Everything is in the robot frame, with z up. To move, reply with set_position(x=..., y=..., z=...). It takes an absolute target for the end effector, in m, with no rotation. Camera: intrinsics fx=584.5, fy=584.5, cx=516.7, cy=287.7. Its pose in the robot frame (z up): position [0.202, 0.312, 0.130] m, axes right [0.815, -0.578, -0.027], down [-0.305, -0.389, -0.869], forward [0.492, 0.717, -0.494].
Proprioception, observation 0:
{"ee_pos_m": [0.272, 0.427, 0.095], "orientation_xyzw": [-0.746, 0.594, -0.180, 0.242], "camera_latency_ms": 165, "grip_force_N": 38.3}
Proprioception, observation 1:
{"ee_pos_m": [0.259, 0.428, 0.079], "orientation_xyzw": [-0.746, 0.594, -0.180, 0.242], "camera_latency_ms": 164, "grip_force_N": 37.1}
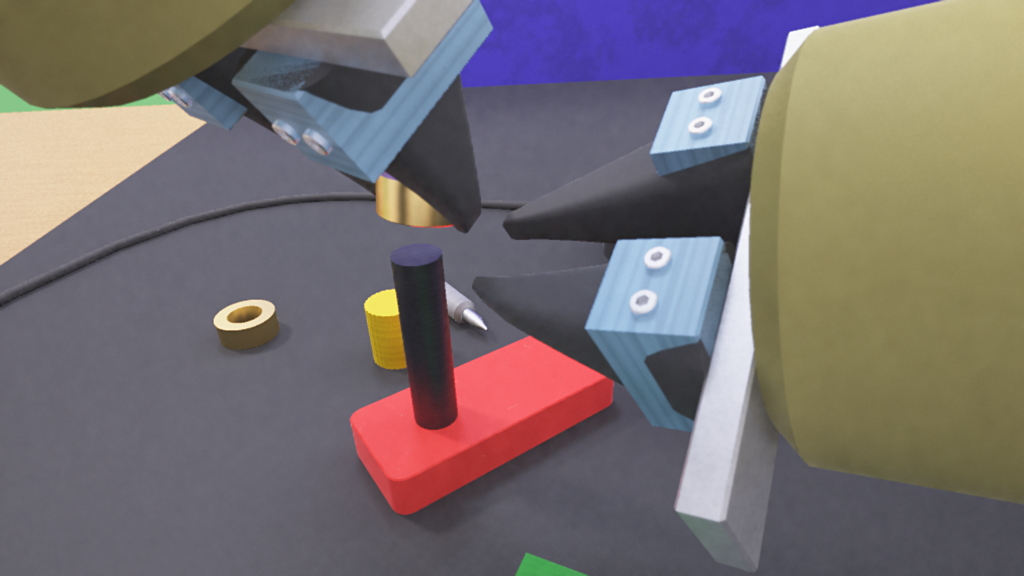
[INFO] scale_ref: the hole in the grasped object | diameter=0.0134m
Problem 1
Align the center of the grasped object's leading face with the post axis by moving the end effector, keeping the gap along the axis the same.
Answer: set_position(x=0.258, y=0.434, z=0.079)

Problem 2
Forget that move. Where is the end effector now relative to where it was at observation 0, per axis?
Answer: [-0.013, 0.001, -0.016]

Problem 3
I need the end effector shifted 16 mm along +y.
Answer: set_position(x=0.259, y=0.444, z=0.079)

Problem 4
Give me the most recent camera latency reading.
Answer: 164 ms
